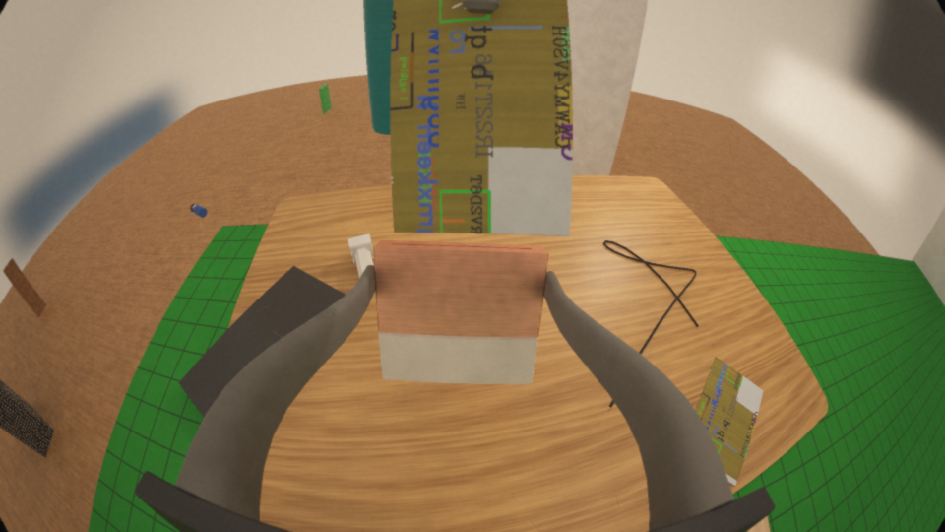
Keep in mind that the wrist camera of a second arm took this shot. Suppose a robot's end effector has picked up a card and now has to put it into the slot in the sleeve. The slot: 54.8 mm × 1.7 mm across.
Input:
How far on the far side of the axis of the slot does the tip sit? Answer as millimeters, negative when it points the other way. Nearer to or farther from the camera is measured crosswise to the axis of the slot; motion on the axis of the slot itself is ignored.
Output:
-26.9

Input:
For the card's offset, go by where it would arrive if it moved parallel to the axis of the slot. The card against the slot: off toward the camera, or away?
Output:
toward the camera

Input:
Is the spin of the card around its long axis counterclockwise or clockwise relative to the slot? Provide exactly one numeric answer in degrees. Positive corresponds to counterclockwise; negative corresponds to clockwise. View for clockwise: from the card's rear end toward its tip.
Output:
-9

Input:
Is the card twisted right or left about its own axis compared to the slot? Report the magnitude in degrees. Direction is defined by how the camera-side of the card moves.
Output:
Left, 9°

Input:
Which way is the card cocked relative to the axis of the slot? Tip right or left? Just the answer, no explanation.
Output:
Right

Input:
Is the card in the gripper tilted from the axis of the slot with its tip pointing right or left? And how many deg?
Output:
Right, 3°

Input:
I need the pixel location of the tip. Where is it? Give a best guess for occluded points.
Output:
(479, 233)

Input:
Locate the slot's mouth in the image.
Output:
(461, 246)

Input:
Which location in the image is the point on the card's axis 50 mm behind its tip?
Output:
(478, 67)

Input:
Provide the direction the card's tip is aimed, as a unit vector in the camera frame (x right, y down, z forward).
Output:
[0.01, 0.96, 0.28]

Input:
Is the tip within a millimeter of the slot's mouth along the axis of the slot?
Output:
No

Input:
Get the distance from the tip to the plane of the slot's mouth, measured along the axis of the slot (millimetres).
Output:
10.4 mm

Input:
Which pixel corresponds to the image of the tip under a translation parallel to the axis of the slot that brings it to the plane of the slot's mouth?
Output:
(477, 267)

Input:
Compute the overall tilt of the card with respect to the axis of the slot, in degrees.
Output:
3°
